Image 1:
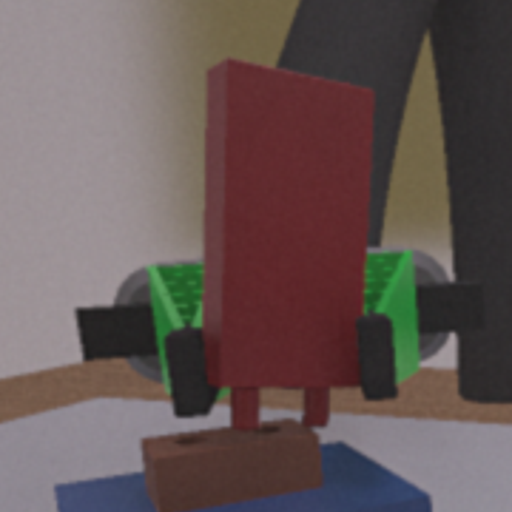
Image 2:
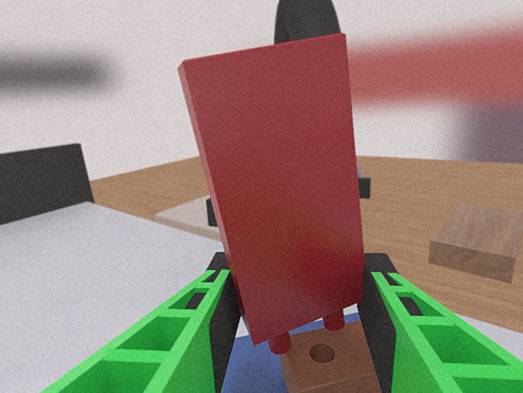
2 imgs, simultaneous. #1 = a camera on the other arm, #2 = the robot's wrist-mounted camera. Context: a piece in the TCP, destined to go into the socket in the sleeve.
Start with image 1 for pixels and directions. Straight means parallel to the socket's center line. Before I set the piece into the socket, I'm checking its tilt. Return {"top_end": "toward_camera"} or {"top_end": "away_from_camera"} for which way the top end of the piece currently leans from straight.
{"top_end": "away_from_camera"}

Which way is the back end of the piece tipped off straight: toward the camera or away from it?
The back end is tipped away from the camera.

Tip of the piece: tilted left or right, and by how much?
Left by 6°

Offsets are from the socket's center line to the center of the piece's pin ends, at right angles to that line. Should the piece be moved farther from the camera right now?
Yes

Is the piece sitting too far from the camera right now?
No

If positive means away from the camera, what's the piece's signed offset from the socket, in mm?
-3.1 mm

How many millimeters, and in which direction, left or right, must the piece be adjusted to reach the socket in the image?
11.4 mm, left

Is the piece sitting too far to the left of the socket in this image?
No
